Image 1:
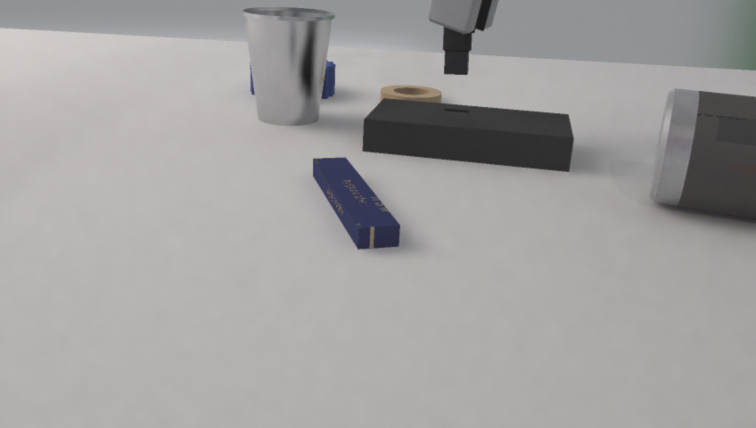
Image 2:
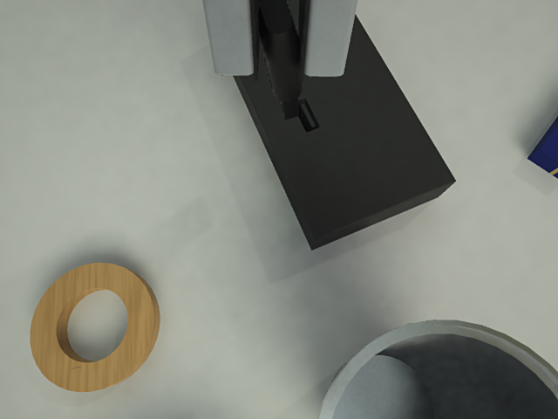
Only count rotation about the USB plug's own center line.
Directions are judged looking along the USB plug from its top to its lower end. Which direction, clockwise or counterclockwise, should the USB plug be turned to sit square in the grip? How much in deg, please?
15.3° clockwise
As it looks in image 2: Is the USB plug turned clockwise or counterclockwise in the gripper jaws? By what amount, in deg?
15.3° counterclockwise
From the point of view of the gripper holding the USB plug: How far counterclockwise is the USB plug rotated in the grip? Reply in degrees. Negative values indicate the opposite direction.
+15.3
